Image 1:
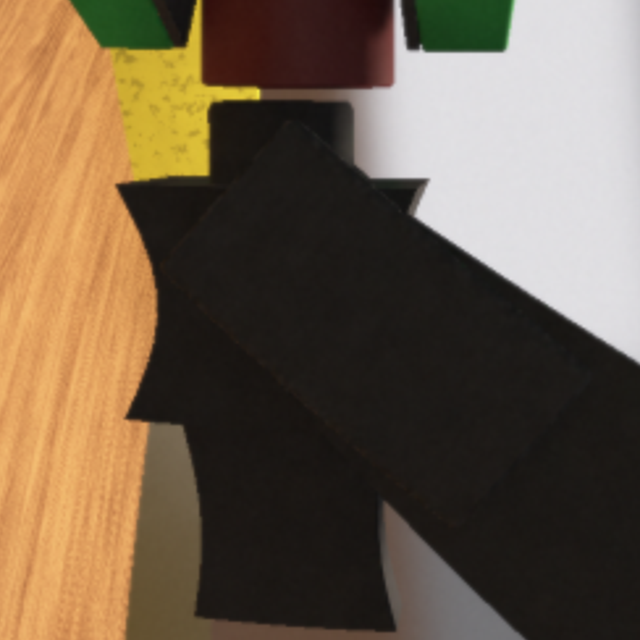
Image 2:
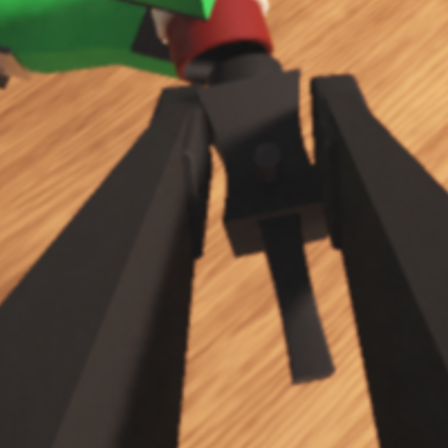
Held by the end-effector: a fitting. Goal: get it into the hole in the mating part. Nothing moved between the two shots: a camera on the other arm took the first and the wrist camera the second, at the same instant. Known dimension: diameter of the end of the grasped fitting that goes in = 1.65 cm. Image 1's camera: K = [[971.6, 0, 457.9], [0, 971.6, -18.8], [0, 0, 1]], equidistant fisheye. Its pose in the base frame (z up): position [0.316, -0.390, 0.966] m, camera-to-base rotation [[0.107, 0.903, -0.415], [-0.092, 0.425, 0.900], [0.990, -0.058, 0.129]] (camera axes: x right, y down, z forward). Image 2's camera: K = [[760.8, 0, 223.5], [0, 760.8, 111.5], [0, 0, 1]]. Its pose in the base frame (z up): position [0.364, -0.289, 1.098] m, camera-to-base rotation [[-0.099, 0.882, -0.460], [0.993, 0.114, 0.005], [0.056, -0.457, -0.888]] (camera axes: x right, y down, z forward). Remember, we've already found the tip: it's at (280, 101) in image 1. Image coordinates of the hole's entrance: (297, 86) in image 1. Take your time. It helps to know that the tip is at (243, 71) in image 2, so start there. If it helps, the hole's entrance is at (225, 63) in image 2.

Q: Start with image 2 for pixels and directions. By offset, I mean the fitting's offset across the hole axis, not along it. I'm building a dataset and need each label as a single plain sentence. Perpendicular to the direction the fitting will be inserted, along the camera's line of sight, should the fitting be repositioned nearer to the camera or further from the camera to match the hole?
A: It should be repositioned nearer to the camera.
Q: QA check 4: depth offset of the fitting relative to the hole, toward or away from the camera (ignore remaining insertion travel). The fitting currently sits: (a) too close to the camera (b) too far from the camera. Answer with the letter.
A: b
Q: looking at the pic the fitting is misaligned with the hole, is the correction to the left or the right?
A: to the left
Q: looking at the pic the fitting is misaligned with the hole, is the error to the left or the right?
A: to the right
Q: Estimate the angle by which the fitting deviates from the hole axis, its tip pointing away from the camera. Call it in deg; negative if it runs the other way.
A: +1
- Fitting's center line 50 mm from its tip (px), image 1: (293, 521)
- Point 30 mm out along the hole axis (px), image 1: (300, 352)
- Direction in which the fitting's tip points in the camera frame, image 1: [-0.01, -0.99, 0.15]
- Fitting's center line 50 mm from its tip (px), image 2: (296, 309)
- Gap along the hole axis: 1.9 mm
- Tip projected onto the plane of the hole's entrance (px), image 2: (241, 64)
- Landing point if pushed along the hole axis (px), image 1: (280, 84)
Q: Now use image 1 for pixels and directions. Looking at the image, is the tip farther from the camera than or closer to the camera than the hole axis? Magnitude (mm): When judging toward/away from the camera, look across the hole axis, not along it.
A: Farther, 3.7 mm
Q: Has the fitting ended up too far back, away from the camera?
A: Yes
